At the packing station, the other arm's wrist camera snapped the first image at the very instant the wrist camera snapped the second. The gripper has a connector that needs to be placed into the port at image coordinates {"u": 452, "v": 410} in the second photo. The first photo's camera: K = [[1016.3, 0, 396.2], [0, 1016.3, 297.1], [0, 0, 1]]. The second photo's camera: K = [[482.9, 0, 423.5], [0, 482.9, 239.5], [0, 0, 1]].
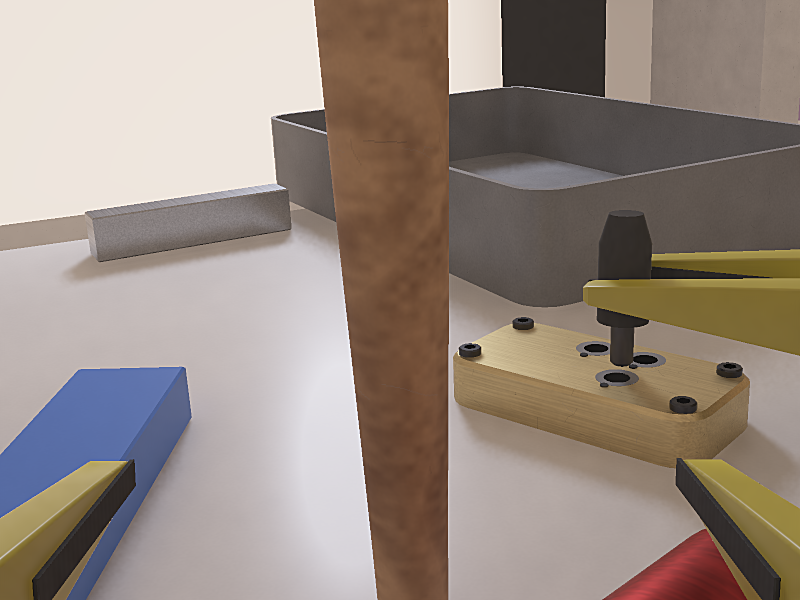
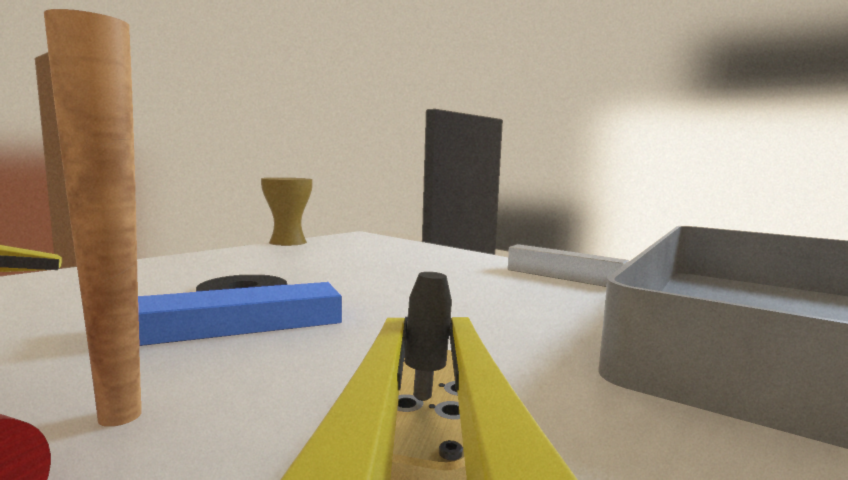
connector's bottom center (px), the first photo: (621, 364)
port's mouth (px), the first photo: (644, 359)
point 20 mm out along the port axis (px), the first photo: (647, 282)
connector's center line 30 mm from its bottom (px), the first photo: (625, 242)
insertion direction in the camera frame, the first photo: [0.05, 0.95, 0.31]
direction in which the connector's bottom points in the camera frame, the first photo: [0.03, 0.96, 0.27]
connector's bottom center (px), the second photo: (422, 397)
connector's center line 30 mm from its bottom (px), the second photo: (430, 298)
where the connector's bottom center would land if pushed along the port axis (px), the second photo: (422, 402)
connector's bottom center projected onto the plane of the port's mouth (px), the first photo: (621, 370)
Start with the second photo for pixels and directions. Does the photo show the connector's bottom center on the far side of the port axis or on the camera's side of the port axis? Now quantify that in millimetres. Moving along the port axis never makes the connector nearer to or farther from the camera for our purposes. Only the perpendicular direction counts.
far side, 3.1 mm
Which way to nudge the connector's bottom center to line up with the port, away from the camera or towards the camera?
towards
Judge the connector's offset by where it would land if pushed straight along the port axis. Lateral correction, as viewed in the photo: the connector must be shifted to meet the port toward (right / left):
Right
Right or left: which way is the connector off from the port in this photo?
It's off to the left.
